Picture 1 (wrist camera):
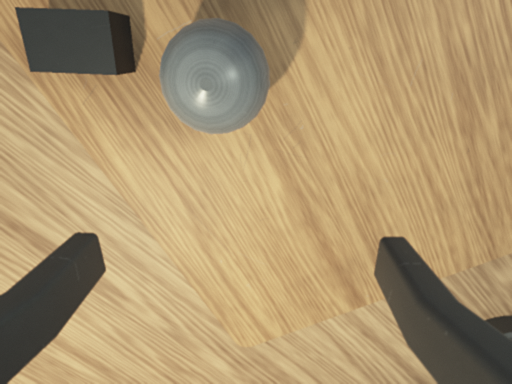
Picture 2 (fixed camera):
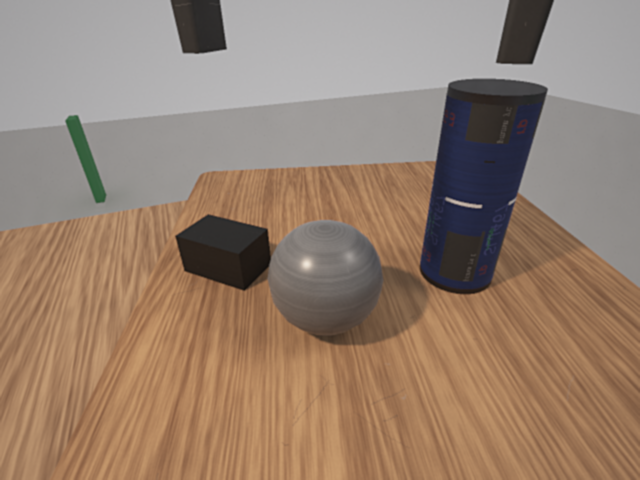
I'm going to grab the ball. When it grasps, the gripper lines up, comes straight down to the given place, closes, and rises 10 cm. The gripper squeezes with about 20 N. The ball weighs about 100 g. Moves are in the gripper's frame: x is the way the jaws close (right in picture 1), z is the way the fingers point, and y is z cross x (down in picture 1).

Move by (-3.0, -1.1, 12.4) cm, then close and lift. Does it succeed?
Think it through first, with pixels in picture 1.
Open fingertips: (142, 134) and (276, 134)
Their height above the table: 3.8 cm
Way in: clear.
The fingers overlap it by 1.9 cm from their tips.
They only catch its edge, so the first finger pushes it aside.
Answer: No

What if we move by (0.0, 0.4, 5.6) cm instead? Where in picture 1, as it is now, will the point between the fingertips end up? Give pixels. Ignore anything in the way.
(247, 196)

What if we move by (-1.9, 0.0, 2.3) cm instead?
(196, 221)

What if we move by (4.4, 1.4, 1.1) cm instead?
(356, 270)

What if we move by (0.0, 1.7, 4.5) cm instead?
(246, 229)

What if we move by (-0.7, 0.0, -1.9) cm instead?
(206, 295)

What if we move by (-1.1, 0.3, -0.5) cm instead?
(202, 270)

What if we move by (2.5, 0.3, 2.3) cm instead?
(304, 227)
